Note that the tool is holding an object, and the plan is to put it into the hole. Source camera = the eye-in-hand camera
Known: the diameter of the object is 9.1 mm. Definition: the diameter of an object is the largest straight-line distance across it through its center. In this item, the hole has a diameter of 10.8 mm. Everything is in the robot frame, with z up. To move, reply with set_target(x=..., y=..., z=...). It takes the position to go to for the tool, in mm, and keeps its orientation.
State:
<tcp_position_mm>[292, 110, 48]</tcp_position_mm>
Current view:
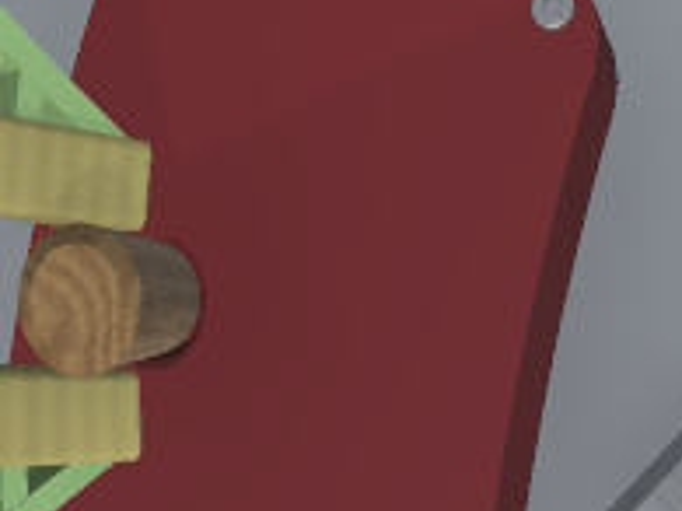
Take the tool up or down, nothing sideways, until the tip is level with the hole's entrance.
set_target(x=292, y=110, z=41)
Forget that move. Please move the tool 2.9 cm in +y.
set_target(x=292, y=139, z=48)
